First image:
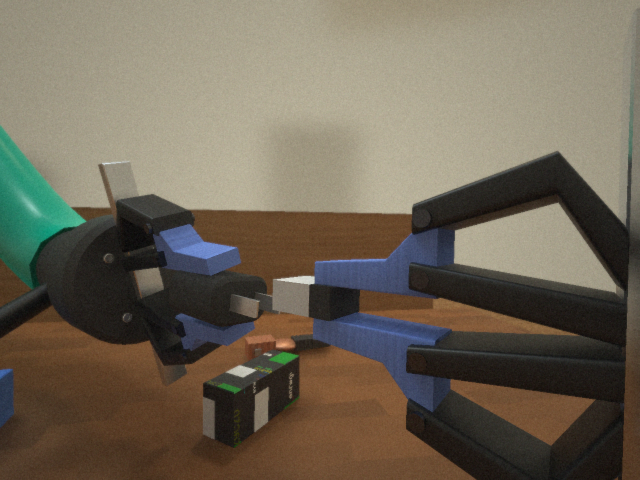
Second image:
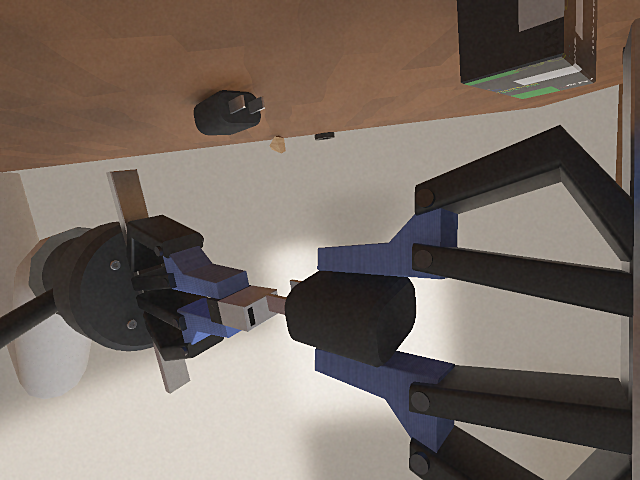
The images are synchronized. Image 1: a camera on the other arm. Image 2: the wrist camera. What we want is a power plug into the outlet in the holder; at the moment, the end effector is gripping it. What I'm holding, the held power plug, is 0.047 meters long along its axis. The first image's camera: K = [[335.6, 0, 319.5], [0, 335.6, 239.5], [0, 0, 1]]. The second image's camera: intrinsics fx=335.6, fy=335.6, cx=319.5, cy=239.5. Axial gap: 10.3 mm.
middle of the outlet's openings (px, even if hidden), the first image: (289,291)
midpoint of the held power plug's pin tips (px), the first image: (269,308)
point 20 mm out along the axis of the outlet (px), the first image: (251,285)
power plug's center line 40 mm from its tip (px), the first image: (206,291)
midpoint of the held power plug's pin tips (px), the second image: (280,294)
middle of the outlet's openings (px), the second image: (263,309)
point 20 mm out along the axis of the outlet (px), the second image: (302,317)
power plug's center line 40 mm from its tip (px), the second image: (376,315)
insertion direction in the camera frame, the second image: [-0.79, -0.02, 0.62]
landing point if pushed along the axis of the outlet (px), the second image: (261,291)
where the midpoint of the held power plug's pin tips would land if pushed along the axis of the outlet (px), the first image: (290,312)

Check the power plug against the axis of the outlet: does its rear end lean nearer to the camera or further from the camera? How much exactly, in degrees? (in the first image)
nearer, 1°

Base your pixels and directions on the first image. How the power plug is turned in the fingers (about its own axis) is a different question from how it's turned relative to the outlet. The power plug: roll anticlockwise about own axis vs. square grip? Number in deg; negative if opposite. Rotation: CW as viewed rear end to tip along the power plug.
20

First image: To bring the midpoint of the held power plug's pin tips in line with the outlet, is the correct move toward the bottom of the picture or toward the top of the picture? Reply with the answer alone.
up

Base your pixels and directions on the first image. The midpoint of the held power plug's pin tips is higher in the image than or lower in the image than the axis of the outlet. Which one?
lower

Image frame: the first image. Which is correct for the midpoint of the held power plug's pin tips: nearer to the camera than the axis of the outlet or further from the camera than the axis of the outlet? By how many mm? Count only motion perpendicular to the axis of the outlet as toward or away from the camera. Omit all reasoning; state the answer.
further, 2.4 mm

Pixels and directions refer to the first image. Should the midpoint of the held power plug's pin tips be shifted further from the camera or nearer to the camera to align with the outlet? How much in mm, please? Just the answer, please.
nearer, 2.4 mm

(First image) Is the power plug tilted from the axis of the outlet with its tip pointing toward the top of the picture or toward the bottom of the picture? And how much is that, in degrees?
down, 3°

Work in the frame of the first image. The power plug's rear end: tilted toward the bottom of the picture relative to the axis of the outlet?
no
